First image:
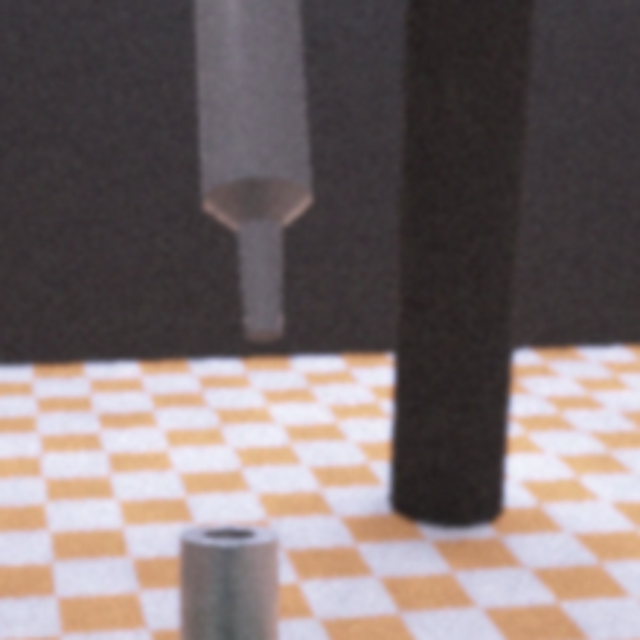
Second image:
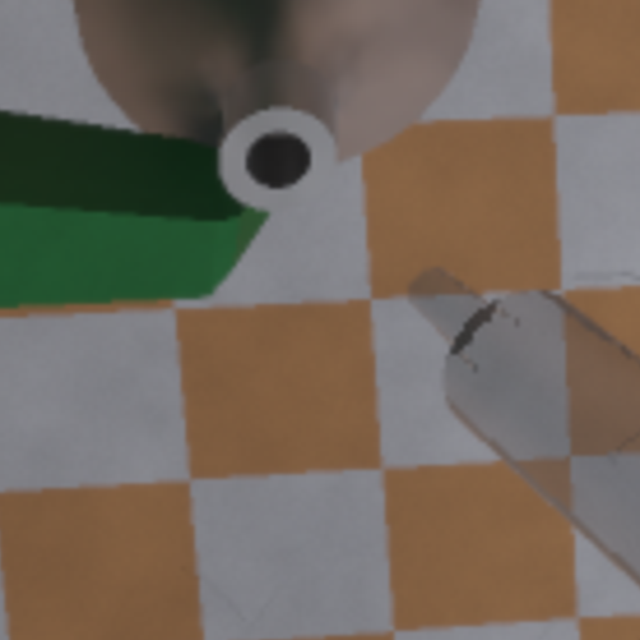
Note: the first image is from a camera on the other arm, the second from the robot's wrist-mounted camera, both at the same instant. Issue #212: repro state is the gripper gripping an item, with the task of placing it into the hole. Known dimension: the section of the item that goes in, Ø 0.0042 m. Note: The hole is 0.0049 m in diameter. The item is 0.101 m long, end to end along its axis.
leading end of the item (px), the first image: (264, 335)
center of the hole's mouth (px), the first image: (229, 534)
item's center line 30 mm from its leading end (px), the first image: (249, 57)
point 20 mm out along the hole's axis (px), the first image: (229, 304)
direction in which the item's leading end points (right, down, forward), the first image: [0.04, 0.93, -0.35]
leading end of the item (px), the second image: (429, 288)
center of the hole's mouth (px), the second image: (278, 160)
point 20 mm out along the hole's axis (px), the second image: (275, 262)
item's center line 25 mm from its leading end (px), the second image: (590, 424)
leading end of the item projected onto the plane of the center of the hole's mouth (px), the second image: (418, 203)
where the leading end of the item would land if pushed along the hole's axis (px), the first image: (264, 510)
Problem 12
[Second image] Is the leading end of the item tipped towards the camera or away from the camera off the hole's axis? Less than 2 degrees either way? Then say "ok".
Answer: ok
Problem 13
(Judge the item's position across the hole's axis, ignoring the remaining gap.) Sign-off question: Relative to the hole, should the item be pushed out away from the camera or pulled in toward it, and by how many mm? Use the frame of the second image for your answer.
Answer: In toward the camera, 5.0 mm
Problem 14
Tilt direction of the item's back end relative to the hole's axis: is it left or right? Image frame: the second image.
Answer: right
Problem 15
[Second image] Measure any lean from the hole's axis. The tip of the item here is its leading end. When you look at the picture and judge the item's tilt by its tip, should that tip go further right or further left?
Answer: The tip should go further right.
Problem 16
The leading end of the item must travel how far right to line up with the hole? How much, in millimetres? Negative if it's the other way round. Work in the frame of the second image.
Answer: -10.5
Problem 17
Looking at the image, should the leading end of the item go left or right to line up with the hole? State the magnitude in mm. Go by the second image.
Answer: left, 10.5 mm
